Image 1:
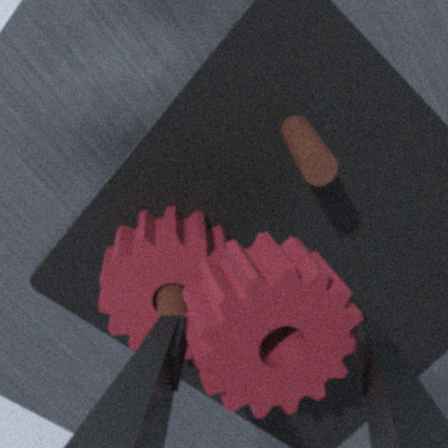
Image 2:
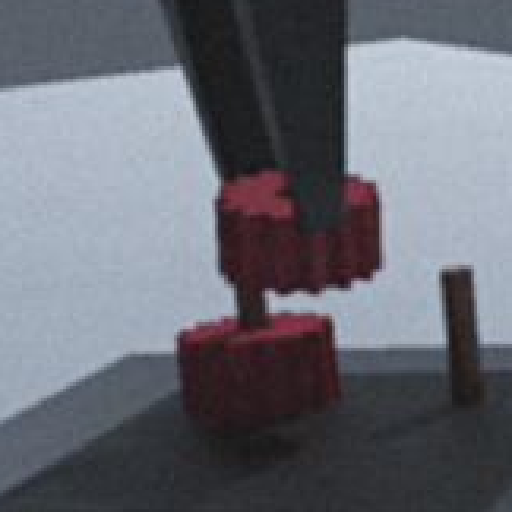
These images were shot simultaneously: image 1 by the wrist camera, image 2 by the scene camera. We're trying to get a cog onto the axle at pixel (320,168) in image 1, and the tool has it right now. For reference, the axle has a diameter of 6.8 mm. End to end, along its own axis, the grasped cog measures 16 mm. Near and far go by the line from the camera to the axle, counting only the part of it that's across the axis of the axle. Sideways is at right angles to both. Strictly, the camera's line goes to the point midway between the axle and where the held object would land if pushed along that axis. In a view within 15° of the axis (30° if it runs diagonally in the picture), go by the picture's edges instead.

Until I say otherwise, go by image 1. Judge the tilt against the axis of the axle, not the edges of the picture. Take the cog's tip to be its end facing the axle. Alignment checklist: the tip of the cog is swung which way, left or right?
left

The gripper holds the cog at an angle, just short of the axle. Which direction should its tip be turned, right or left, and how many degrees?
Right, 9 degrees

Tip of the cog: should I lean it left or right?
Right.

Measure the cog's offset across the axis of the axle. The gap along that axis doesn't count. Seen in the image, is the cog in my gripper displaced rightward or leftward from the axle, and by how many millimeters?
Leftward, 20.9 mm

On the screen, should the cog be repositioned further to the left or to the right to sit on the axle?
It should be repositioned further to the right.

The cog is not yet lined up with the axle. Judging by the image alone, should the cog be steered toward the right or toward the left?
Toward the right

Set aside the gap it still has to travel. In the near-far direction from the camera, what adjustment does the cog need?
Move it nearer the camera.
